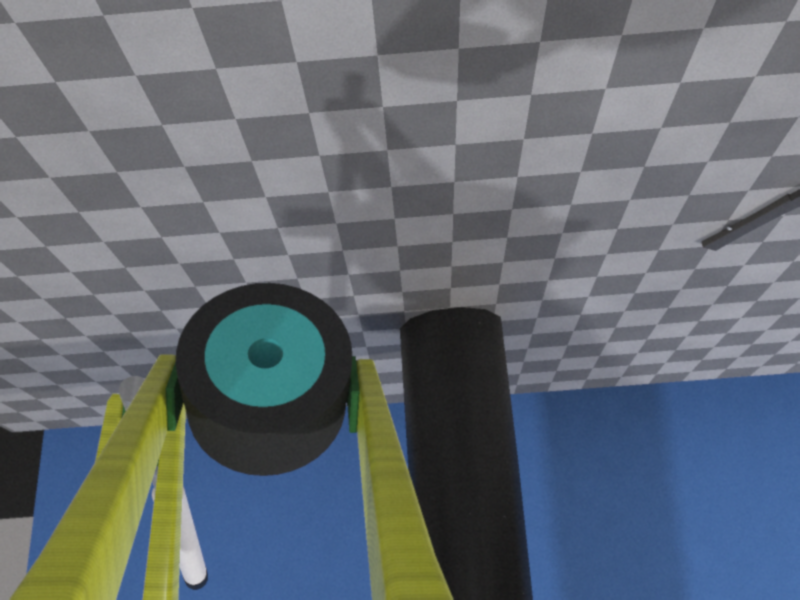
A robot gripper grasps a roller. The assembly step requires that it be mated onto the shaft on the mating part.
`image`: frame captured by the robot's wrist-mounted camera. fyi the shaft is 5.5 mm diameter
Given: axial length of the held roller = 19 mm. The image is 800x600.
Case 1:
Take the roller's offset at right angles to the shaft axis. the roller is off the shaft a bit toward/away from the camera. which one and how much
toward, 9.4 mm

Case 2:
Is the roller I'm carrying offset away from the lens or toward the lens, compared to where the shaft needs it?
It's offset toward the lens.

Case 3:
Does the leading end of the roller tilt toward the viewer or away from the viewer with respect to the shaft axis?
toward

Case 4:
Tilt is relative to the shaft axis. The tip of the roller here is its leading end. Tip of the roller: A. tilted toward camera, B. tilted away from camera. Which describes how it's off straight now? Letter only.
A

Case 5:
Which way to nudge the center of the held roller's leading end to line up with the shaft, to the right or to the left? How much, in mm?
24.3 mm left
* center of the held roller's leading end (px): (267, 403)
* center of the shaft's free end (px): (133, 388)
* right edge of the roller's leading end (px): (343, 388)
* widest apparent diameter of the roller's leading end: 159 px
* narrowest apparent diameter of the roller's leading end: 140 px
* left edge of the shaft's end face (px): (118, 391)
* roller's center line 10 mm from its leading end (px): (266, 378)
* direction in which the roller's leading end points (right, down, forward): [-0.12, 0.57, 0.81]
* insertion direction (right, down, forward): [-0.15, 0.52, 0.84]
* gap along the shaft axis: 2.5 mm
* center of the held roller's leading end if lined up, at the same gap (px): (131, 383)
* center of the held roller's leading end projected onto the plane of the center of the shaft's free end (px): (267, 408)
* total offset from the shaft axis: 26.1 mm
